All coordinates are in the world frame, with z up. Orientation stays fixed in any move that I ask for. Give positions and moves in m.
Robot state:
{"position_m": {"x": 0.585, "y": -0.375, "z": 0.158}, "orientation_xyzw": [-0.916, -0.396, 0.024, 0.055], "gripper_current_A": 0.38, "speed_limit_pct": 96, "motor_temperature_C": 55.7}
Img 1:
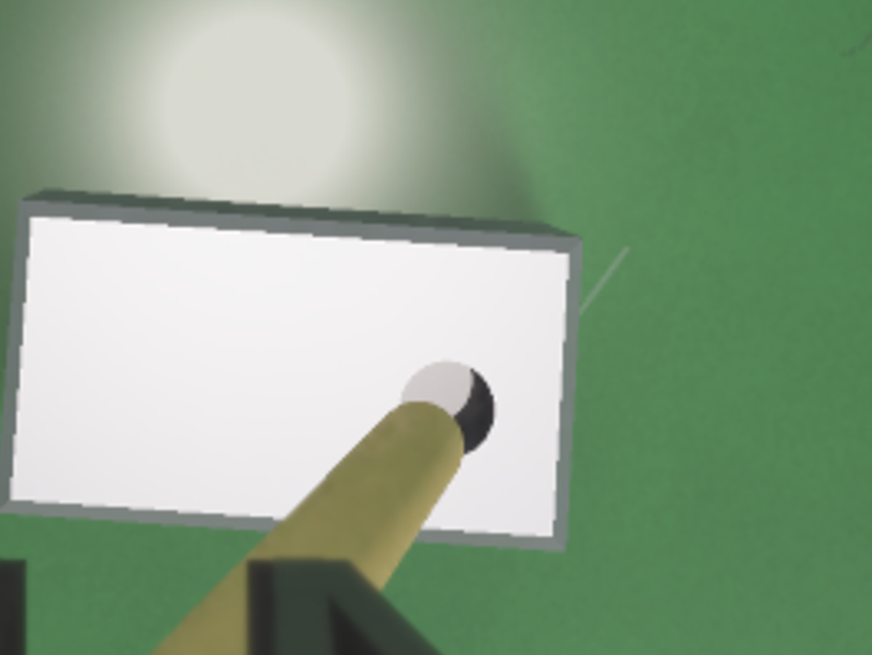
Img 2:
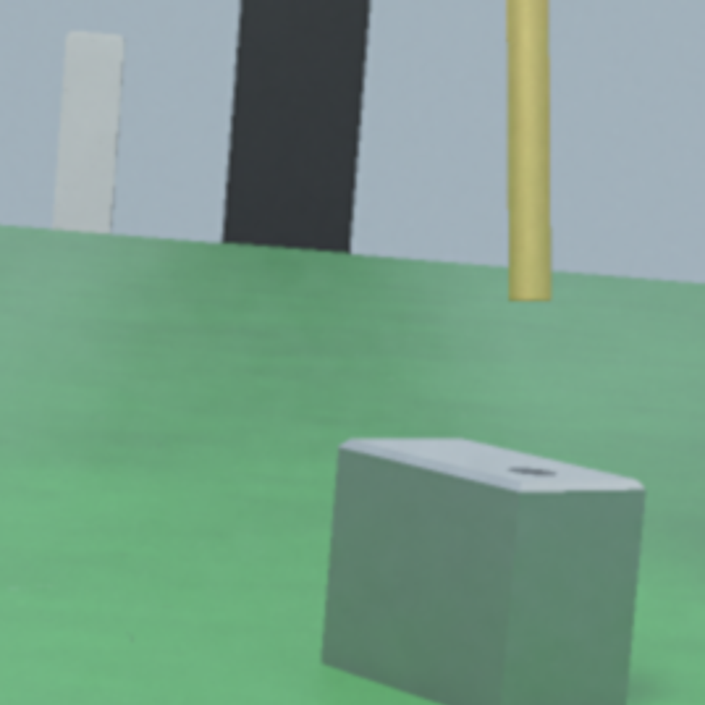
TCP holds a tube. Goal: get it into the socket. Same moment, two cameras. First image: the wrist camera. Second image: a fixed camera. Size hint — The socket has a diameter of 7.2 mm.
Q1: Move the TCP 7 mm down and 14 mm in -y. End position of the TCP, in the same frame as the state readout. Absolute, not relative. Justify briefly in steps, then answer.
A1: Now at {"x": 0.585, "y": -0.375, "z": 0.158}
Move by {"x": 0.000, "y": -0.014, "z": -0.007}
x: 0.585 + 0.000 = 0.585
y: -0.375 - 0.014 = -0.389
z: 0.158 - 0.007 = 0.151
=> {"x": 0.585, "y": -0.389, "z": 0.151}
